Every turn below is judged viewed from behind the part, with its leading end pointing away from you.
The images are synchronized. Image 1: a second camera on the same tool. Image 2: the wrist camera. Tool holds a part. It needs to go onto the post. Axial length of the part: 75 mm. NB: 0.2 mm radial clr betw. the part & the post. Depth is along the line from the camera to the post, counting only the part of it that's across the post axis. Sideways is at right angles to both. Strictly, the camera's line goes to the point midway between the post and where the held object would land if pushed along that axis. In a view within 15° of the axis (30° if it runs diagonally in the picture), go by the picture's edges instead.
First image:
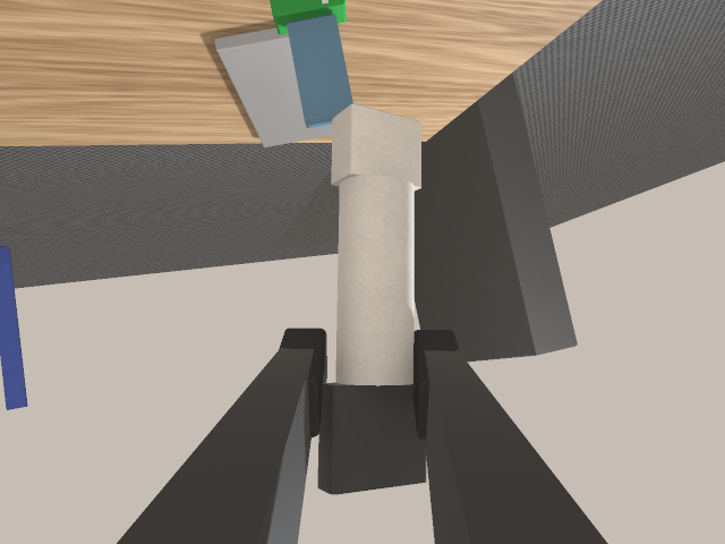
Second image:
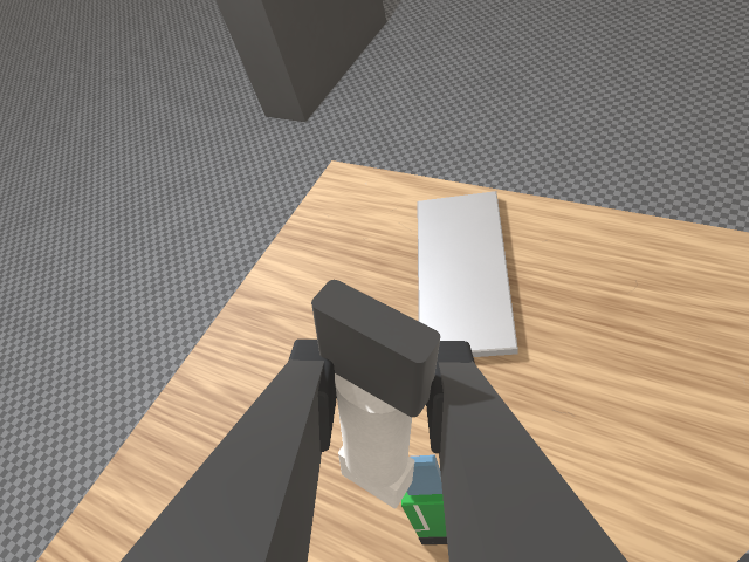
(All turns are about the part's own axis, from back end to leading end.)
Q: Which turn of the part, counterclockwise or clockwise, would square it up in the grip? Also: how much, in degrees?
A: 32 degrees counterclockwise
